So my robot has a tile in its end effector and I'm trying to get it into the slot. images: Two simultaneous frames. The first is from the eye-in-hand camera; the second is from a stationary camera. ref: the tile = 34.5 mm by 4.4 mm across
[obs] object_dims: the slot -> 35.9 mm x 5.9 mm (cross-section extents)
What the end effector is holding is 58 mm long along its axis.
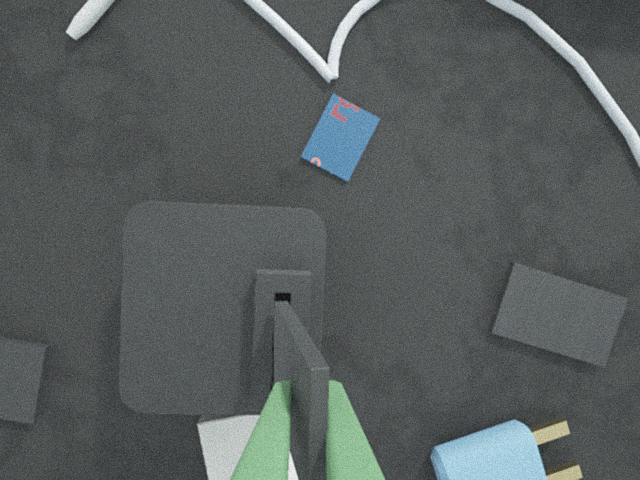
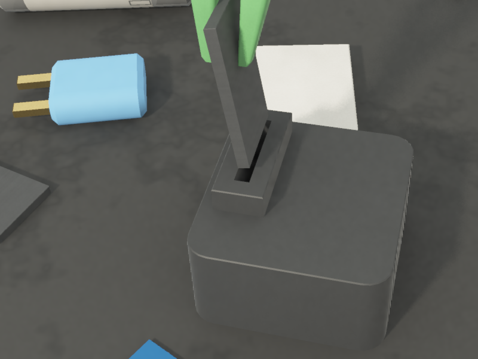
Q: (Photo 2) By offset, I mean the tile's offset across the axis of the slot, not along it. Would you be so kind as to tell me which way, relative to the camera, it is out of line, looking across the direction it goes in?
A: Away from the camera

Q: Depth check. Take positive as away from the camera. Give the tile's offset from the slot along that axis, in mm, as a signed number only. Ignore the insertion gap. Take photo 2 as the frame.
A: +1

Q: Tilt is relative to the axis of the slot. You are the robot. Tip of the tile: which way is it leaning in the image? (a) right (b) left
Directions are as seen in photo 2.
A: a

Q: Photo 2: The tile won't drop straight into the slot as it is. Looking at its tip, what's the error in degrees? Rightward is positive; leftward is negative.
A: +9°

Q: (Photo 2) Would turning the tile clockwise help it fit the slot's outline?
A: Yes.

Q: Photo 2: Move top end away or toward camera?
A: toward
